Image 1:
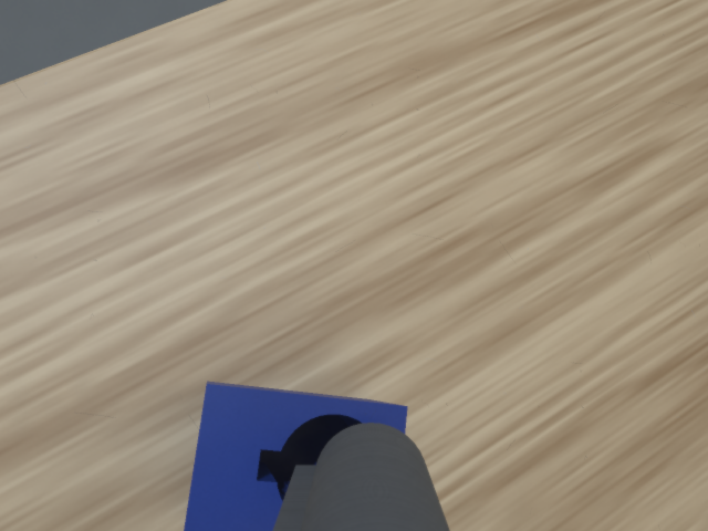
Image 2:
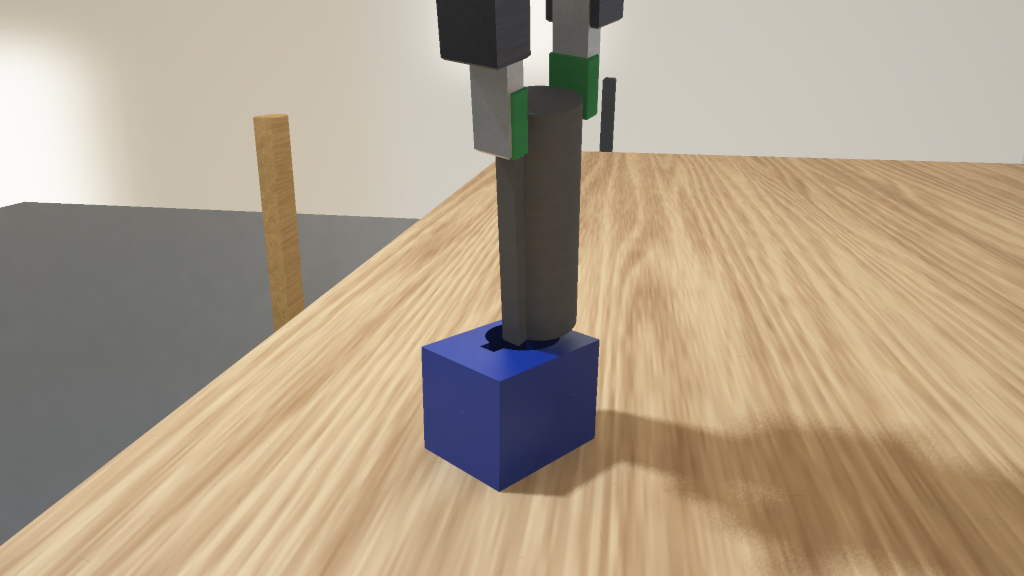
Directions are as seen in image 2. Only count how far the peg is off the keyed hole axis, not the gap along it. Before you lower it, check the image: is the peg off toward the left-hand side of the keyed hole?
No
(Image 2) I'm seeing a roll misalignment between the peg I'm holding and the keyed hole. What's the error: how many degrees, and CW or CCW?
8° CCW
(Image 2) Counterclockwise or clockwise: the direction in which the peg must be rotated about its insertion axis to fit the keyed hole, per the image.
clockwise
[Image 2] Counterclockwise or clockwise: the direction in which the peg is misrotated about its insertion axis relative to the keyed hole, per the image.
counterclockwise
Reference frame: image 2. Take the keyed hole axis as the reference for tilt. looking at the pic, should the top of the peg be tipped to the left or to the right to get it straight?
right
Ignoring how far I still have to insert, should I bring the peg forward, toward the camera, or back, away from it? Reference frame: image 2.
I should bring it forward.
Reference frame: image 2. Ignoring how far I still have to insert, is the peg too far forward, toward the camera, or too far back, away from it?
It's too far back.
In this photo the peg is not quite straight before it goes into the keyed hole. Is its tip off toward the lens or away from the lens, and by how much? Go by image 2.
Away from the lens, 15°
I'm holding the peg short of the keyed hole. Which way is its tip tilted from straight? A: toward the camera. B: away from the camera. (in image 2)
B
